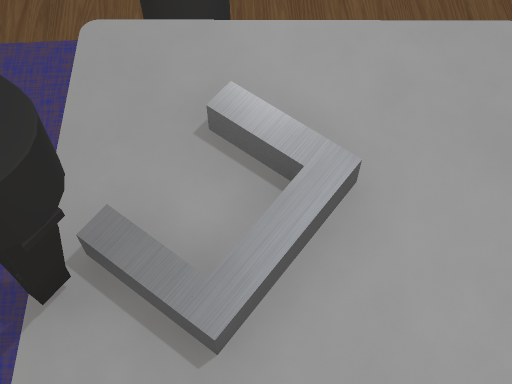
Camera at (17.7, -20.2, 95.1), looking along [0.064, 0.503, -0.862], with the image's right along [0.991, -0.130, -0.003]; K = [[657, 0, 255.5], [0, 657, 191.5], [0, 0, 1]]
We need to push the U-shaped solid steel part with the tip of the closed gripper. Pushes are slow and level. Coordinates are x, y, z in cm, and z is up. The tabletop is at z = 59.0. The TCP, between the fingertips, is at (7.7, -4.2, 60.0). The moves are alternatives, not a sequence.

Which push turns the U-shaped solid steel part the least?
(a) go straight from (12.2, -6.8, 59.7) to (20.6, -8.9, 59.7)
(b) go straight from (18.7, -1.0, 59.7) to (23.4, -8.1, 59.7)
(b)
